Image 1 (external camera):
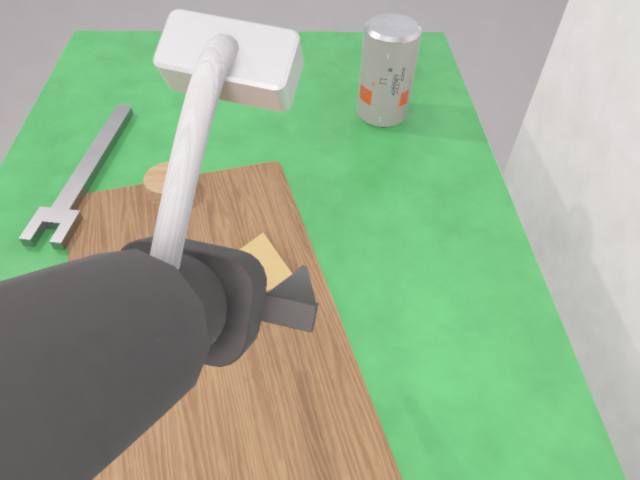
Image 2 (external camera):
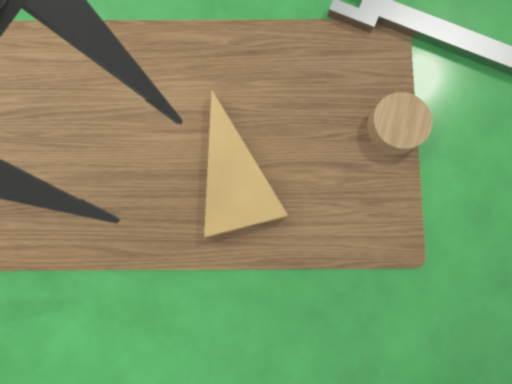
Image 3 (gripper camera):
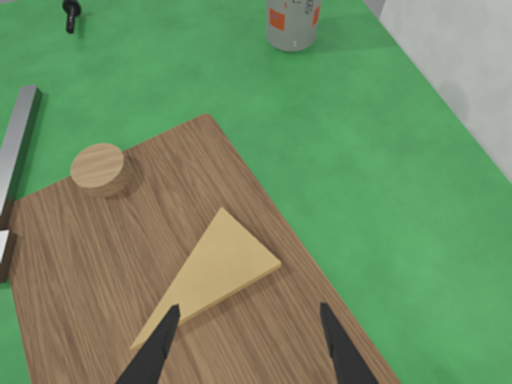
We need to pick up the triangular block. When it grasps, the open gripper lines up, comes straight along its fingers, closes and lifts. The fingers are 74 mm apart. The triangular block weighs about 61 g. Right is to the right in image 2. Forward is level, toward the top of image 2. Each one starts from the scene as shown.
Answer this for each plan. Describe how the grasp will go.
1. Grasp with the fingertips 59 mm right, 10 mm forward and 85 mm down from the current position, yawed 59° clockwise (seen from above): It's held firmly, and lifts cleanly.
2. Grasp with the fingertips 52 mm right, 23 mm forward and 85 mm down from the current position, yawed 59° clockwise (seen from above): It's held firmly, and lifts cleanly.
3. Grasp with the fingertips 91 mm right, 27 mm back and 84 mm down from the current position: It slips out of the fingers as they lift.
